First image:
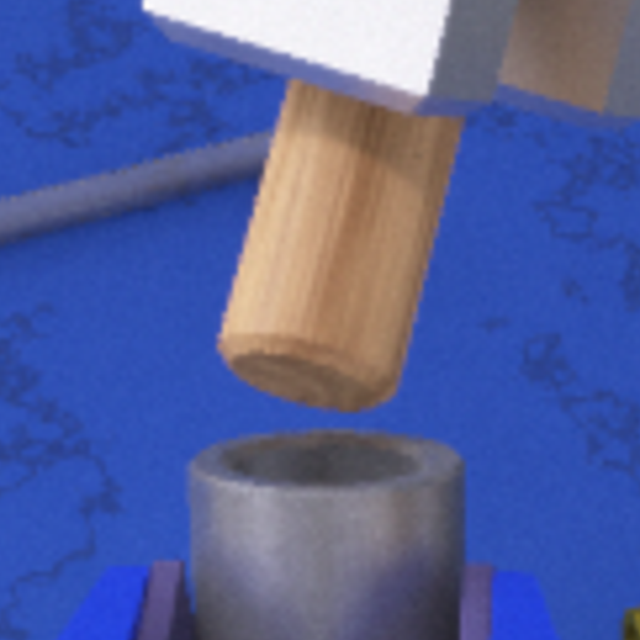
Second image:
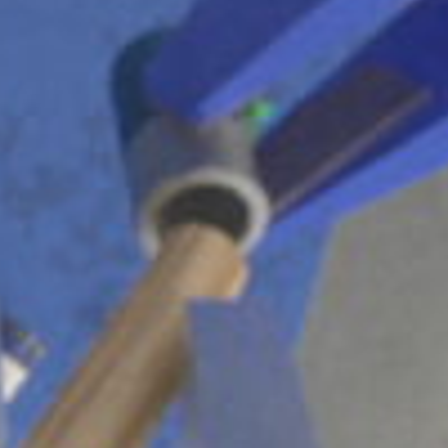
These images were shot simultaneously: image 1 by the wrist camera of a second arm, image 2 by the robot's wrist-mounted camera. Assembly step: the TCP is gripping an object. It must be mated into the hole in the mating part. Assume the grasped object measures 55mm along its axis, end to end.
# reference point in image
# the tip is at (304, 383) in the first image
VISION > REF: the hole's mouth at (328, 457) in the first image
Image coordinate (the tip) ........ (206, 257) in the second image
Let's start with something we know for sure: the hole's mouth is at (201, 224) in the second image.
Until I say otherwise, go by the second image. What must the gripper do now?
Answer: Tilt the object's rear end 30 degrees right and 10 degrees to the far side, pivoting on its tip. Move the object 0.001 m right and 0.002 m to the near side. Then push it straight in.
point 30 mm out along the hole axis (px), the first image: (321, 30)
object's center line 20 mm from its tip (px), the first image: (369, 133)
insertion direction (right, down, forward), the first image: [-0.02, 0.96, 0.28]
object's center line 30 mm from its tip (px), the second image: (117, 393)
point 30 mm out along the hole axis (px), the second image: (238, 373)
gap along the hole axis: 0.005 m
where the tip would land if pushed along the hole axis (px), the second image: (200, 234)
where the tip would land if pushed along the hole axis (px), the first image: (305, 455)

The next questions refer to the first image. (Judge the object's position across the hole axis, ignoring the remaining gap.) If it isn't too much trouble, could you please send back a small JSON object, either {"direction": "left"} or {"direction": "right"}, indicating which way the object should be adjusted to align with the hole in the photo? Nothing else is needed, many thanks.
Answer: {"direction": "right"}

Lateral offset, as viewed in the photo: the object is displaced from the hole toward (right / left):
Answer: Left

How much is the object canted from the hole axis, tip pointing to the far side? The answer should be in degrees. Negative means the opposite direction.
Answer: -29

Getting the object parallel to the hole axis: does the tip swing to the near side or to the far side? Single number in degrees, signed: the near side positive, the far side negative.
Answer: -29
